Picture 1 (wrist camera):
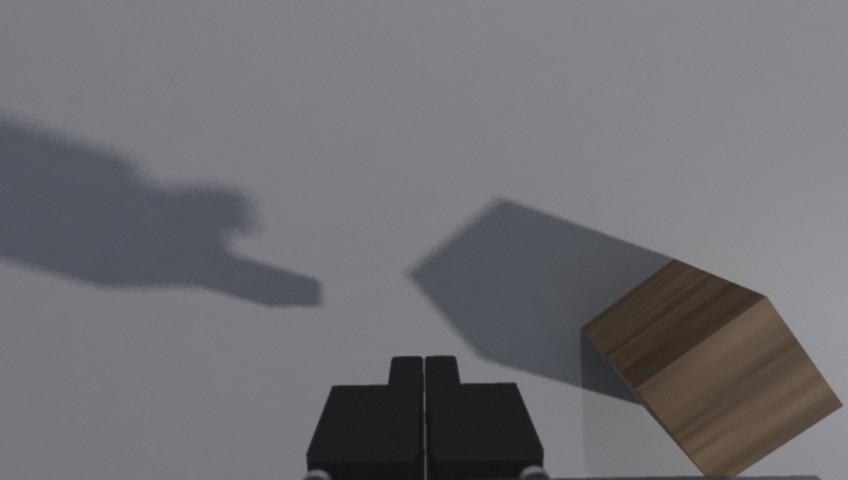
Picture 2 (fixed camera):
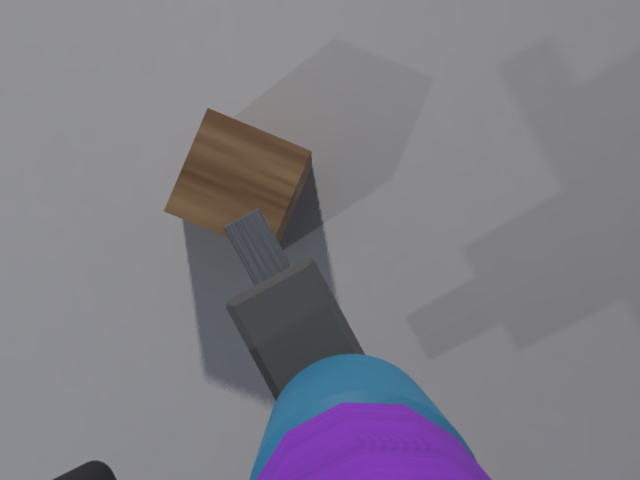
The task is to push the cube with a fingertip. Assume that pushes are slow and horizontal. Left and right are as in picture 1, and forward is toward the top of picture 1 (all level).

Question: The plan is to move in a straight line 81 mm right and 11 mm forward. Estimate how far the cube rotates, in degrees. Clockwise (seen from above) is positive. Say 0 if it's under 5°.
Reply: 17
